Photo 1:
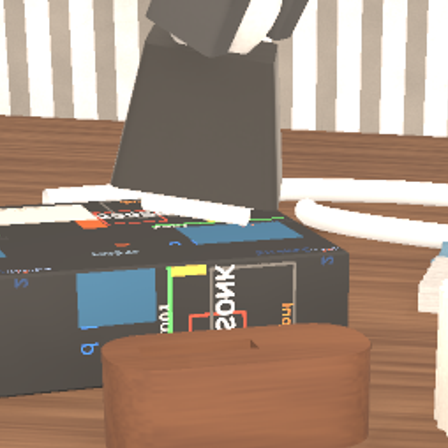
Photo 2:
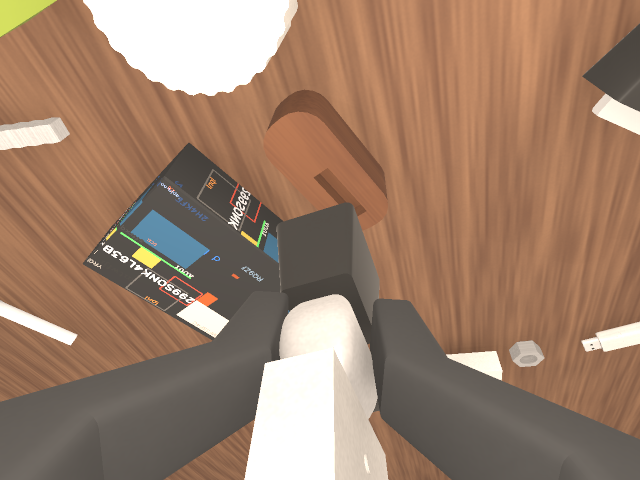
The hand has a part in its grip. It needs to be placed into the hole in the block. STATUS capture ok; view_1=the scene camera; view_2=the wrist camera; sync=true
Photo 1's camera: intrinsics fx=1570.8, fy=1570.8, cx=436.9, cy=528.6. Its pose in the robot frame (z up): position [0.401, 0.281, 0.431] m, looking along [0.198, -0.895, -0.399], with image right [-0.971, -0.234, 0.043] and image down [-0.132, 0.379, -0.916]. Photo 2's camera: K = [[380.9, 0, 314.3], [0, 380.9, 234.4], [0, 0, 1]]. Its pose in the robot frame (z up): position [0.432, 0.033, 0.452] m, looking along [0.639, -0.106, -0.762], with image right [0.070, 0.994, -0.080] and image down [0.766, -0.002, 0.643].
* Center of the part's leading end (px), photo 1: [195, 214]
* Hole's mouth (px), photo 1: [198, 347]
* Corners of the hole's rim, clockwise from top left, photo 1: [136, 347], [250, 338], [259, 347], [143, 356]
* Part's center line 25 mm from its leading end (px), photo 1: [210, 70]
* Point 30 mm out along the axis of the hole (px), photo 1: [195, 177]
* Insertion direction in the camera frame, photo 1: [-0.04, 0.92, 0.40]
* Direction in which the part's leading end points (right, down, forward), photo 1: [-0.17, 0.86, 0.47]
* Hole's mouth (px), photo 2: [340, 194]
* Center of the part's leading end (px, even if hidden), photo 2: [330, 243]
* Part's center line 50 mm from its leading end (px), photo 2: [330, 402]
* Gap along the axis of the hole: 23 mm
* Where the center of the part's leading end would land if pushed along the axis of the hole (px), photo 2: [333, 197]
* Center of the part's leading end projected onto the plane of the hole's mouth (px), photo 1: [198, 343]
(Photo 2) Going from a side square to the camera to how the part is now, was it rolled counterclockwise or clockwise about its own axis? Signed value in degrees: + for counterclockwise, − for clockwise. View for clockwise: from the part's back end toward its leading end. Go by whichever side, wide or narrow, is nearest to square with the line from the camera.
19
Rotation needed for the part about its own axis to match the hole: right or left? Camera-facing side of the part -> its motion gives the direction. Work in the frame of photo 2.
Left
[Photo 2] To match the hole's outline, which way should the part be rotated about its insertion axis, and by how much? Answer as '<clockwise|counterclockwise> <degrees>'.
counterclockwise 19
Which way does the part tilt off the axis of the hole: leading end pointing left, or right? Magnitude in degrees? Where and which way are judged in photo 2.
Left, 3 degrees
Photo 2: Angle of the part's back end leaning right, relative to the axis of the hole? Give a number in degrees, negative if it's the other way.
3
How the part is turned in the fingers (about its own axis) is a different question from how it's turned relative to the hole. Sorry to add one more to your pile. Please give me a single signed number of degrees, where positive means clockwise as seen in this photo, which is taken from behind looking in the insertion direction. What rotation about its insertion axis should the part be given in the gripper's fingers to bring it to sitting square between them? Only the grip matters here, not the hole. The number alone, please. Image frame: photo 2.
21
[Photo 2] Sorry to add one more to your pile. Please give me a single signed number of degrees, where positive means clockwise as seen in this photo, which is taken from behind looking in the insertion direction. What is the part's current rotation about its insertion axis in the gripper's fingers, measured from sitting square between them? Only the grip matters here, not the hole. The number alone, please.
-21
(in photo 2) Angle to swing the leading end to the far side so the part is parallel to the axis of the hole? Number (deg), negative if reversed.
-9
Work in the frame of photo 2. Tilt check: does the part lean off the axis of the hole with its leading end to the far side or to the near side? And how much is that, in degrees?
Far side, 9 degrees
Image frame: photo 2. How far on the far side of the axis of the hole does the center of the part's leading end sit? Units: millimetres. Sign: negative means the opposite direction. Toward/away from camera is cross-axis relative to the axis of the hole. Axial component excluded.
1
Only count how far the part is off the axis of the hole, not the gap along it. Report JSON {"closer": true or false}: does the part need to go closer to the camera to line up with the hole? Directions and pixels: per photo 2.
{"closer": true}
